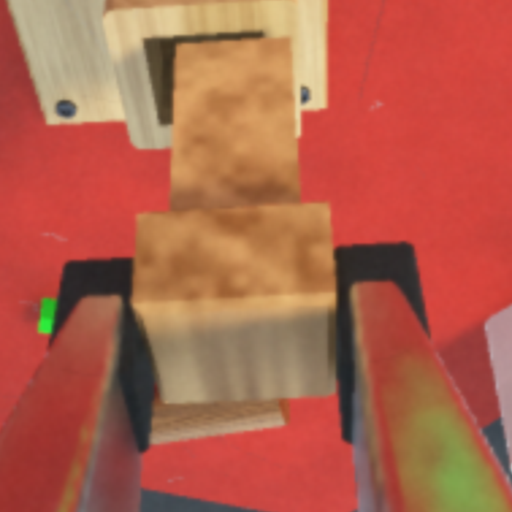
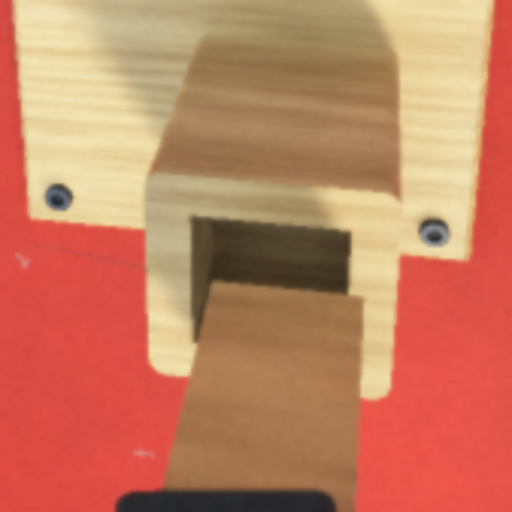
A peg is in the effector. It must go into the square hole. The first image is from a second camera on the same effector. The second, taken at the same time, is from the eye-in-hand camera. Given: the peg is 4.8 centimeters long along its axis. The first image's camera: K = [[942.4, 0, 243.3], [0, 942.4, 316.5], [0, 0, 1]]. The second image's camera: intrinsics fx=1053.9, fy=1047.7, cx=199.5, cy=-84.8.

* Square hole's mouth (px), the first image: (208, 80)
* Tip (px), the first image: (237, 84)
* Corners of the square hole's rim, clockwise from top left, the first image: (142, 37), (263, 30), (268, 119), (159, 125)
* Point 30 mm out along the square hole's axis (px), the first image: (206, 231)
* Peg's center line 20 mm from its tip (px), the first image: (239, 184)
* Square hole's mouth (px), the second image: (268, 288)
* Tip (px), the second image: (286, 349)
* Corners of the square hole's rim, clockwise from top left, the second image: (189, 215), (351, 230), (345, 360), (192, 342)
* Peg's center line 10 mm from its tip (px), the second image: (277, 419)
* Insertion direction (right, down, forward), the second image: [0.17, -0.34, 0.93]
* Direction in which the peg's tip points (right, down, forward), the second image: [0.17, -0.34, 0.92]
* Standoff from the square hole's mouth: 3.9 mm
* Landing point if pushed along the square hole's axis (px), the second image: (289, 324)
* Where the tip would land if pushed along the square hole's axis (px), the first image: (237, 66)
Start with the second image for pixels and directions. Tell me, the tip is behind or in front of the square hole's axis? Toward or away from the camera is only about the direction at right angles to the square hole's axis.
Behind
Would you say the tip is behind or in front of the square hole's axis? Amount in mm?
Behind, 4.5 mm
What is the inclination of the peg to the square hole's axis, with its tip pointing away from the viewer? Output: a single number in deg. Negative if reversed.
0
